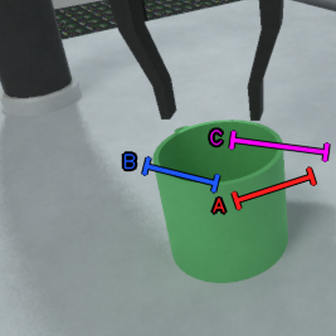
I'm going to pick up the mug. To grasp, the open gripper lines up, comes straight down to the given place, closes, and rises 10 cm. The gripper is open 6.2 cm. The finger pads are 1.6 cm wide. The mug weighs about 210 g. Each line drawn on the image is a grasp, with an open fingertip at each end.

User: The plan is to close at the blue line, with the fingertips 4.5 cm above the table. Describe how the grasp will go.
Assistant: It's held firmly, and lifts cleanly.
